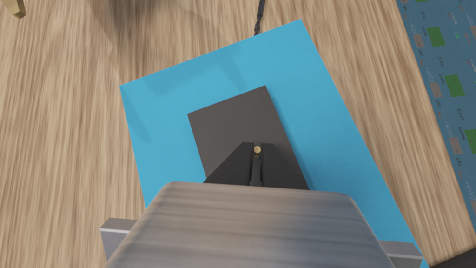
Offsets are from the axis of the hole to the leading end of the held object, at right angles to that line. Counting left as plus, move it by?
-3 mm
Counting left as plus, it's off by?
3 mm
